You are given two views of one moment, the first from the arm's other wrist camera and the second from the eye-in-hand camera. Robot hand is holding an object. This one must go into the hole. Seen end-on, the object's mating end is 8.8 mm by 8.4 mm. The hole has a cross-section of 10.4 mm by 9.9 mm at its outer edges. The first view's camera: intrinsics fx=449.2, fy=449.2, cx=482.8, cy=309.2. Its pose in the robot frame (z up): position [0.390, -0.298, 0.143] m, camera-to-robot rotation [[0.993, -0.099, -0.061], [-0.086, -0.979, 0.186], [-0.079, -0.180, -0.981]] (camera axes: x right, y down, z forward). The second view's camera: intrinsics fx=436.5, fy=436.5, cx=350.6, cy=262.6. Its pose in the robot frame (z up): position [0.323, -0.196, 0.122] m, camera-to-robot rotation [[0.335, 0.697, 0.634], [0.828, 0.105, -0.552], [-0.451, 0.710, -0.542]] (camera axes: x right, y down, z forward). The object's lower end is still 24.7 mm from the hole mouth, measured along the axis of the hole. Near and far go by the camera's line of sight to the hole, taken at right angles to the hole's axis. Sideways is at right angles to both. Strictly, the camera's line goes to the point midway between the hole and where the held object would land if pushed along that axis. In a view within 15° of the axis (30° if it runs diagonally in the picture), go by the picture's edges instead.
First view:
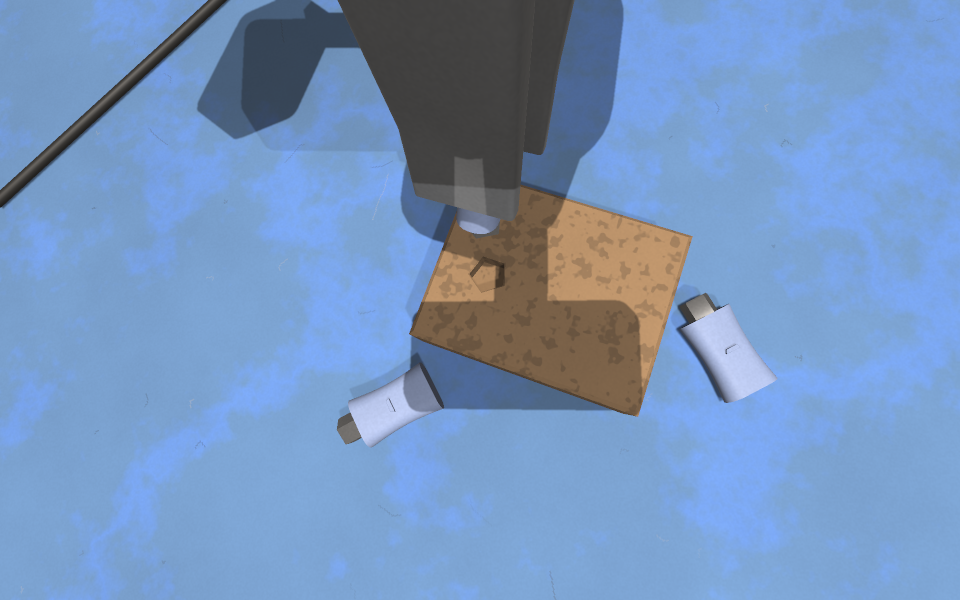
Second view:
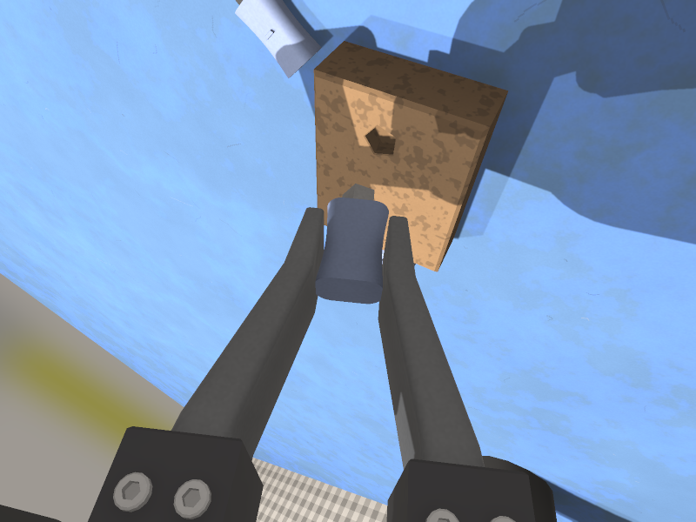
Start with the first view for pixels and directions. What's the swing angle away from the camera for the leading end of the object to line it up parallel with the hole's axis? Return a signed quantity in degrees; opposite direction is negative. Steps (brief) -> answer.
Leading end at (482, 224)
10 mm back along its center line: (484, 193)
If it were straight, that would be at (478, 207)
The difference has a component of 13.8 px away from the camera
At about 4.43 px/mm, that's 13.8 / 4.43 = 3.1 mm
Its rear end leans asin(3.1 / 10) = 18° that way, so its leading end points toward the camera
Answer: 18
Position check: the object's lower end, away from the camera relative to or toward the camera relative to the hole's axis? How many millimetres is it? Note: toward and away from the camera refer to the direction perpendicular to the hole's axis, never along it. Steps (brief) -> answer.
The first view: leading end at (482, 224), hole at (488, 273)
The second view: leading end at (359, 195), hole at (380, 142)
Let g be the gap along the axis, d the offset away from the first view's camera, and s the offset to the right in the first view
s ≈ 1.5 mm
In the first view it looks 11.3 mm out along the axis: 0.27 g + 0.96 d - 0.02 s = 11.3
In the second view it looks 14.2 mm out along the axis: 0.67 g - 0.62 d + 0.41 s = 14.2
Solving: g = 24.8 mm, d = 4.8 mm
Answer: away, 4.8 mm
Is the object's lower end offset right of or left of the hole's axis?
right
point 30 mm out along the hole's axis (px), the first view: (479, 238)
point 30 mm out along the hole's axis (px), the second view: (334, 205)
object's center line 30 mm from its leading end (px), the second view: (348, 288)
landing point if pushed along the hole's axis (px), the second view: (396, 143)
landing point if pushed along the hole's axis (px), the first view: (489, 256)
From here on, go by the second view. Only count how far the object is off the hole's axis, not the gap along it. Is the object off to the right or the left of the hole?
It's off to the right.
